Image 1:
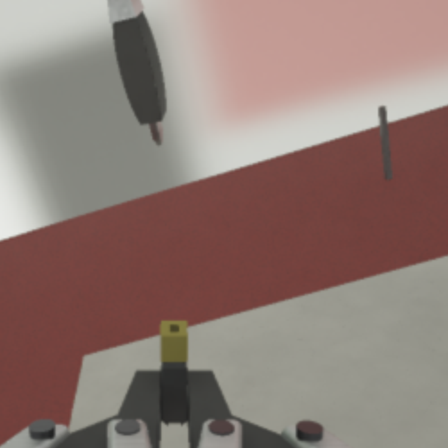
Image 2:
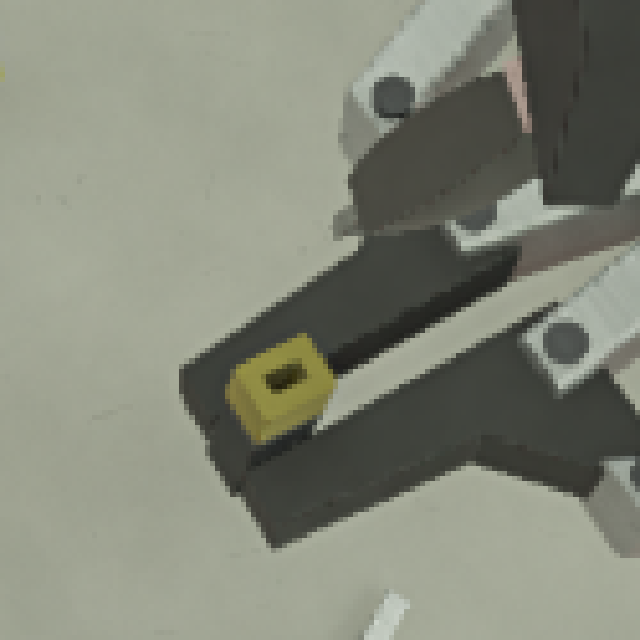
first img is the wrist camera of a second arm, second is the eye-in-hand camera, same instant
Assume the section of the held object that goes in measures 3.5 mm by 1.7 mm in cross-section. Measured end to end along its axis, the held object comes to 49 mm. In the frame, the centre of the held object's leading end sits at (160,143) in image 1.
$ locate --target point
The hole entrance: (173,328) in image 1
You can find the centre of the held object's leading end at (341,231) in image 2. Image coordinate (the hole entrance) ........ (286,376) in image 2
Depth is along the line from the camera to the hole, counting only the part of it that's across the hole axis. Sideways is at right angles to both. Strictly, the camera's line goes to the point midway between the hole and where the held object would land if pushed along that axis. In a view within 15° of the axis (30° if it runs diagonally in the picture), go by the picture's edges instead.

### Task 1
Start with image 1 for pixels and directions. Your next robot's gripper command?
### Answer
Swing the held object's back end 13° to the right and 19° further from the camera, pivoting on its leading end. Turn it 12° anticlockwise, as seen from its back end. Move the held object 2.5 mm to the right and 4.4 mm nearer to the camera. Then push it straight in.
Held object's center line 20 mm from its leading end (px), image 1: (133,39)
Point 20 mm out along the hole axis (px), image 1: (173,242)
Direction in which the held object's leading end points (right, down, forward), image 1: [0.24, 0.76, 0.61]
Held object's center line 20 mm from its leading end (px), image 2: (513,120)
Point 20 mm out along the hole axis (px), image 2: (324,288)
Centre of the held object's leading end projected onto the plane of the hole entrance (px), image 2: (260,420)
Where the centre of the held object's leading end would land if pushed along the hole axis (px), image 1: (162,320)
